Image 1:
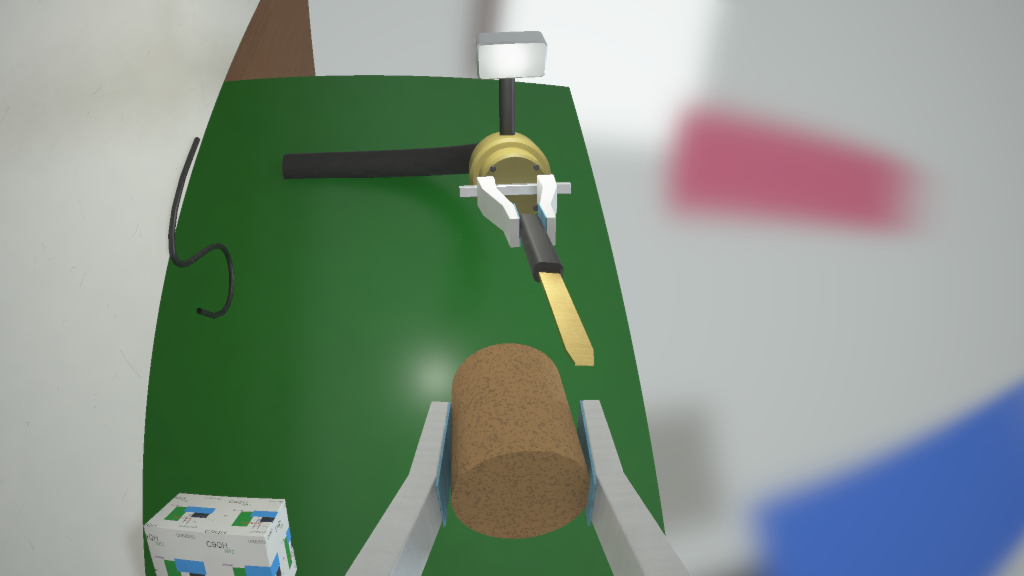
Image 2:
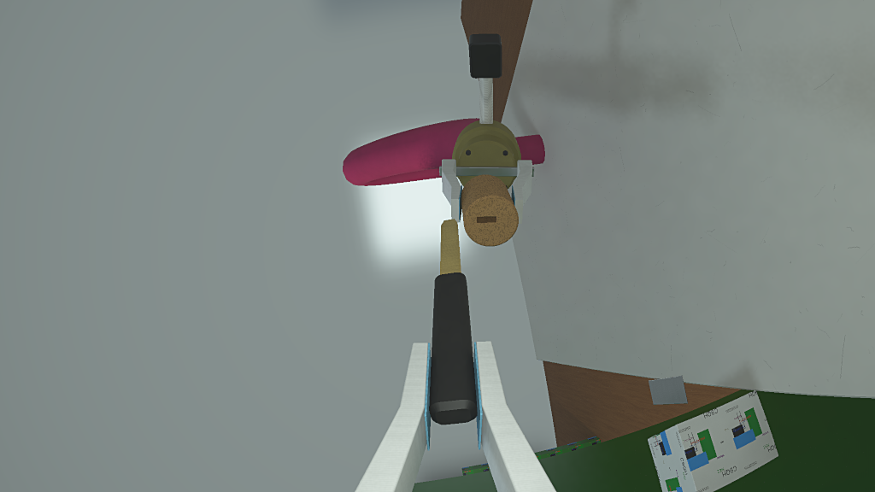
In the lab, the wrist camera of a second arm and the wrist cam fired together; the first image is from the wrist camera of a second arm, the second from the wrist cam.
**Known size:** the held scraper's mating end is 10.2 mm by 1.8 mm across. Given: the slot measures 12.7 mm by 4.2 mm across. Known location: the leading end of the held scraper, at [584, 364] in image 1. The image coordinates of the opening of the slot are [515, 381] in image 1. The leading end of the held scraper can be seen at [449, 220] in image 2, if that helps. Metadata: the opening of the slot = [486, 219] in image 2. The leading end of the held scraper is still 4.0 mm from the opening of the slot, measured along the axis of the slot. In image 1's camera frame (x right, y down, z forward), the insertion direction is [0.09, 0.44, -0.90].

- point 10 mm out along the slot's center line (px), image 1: [512, 364]
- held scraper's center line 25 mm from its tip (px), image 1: [570, 327]
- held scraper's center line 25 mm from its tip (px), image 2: [449, 236]
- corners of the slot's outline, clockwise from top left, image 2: [476, 217], [496, 216], [496, 222], [476, 223]
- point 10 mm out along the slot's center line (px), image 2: [488, 226]
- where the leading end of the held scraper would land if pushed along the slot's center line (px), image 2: [449, 217]
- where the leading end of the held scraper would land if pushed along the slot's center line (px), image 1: [587, 371]

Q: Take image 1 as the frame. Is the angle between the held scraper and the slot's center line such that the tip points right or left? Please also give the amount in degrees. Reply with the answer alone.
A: 0°

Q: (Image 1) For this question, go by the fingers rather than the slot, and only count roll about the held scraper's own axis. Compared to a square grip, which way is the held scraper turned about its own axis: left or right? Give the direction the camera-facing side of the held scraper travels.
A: right

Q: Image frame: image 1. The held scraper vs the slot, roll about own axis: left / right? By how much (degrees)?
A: 8° right

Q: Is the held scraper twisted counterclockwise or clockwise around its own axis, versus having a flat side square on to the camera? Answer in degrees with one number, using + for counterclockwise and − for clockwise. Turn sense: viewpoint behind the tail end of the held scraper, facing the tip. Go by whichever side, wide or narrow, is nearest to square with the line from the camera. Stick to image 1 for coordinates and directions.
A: 29

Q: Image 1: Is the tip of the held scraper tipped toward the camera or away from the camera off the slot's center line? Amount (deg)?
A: 0°
